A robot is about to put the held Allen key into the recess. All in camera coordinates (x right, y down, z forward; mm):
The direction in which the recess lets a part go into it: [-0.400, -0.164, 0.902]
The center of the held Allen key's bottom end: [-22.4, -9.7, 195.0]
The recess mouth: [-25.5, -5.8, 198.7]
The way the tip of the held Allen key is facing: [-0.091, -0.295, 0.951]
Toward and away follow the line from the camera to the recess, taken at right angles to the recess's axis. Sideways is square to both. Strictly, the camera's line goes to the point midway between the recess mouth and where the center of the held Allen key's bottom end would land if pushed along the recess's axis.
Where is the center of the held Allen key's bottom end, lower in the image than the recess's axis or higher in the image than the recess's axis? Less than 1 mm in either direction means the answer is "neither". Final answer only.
higher
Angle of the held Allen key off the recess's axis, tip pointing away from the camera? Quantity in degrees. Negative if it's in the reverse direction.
14
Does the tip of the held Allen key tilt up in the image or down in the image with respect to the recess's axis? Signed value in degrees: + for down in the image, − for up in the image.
-14
